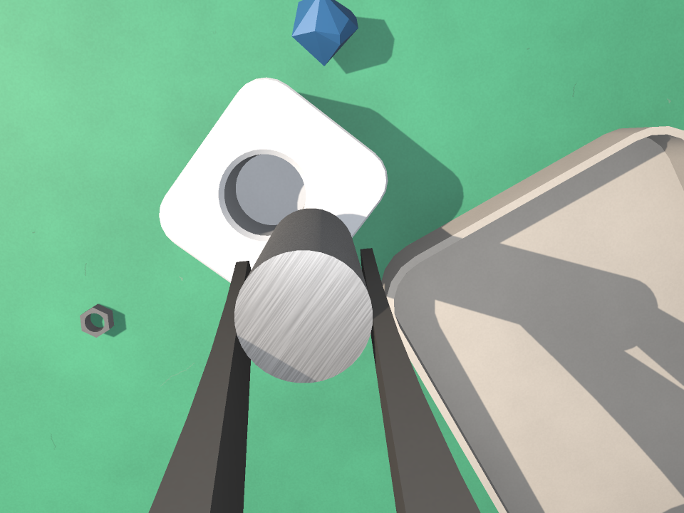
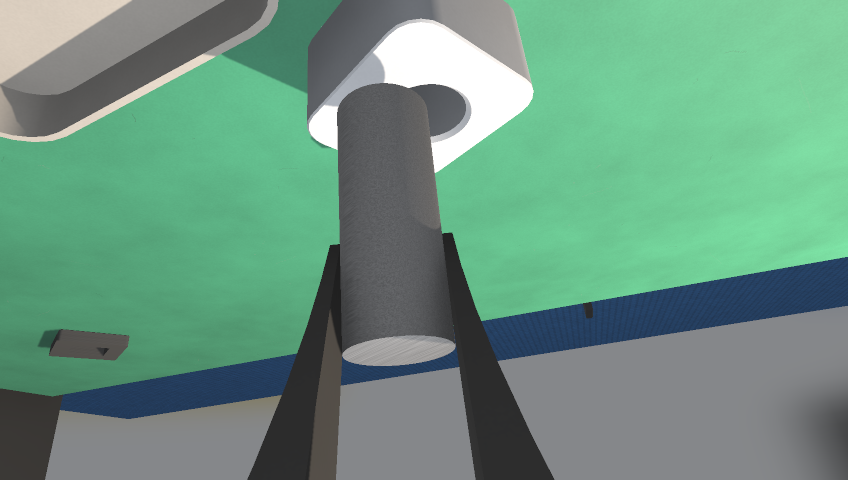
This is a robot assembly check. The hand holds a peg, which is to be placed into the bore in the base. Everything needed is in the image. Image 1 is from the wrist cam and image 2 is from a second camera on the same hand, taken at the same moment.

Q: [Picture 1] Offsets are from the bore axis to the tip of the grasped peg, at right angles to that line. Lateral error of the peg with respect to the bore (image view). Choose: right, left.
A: Right
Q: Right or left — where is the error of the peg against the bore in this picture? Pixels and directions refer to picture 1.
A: Right
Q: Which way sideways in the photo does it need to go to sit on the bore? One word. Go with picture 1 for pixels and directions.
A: left
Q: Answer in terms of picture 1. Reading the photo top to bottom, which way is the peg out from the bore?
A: Toward the bottom
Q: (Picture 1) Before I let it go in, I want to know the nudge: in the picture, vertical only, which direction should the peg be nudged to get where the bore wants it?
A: Up
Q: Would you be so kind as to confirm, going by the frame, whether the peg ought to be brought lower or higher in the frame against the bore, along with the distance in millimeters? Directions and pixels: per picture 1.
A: Higher, 14.3 mm
